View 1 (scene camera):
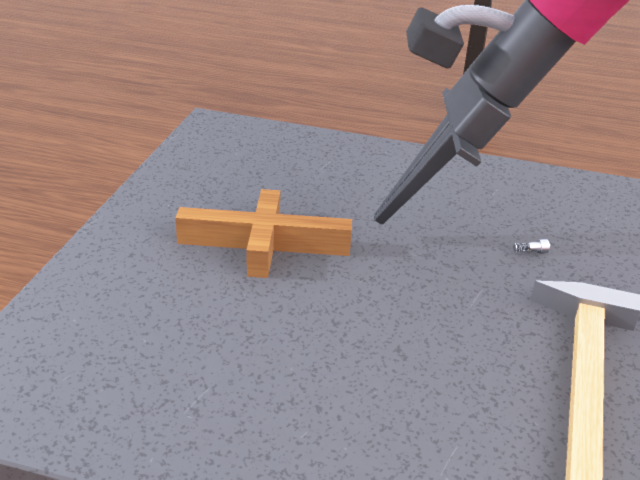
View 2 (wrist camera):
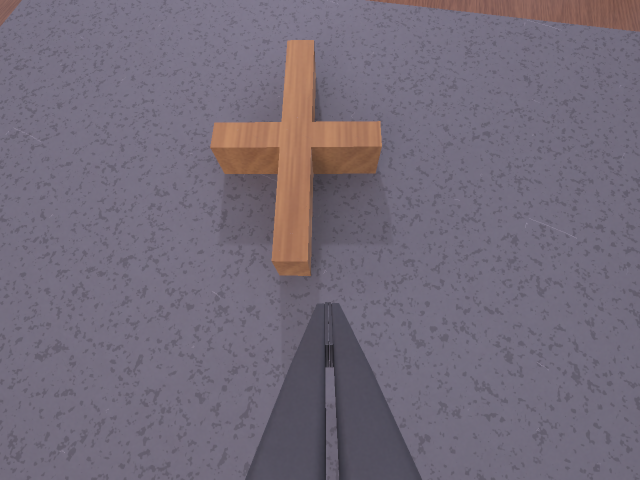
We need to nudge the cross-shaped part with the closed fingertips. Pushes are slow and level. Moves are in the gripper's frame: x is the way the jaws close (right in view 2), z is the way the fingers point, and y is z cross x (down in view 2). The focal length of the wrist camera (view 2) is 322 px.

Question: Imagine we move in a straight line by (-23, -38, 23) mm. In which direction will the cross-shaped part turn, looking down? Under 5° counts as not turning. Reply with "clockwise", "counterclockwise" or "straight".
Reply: clockwise
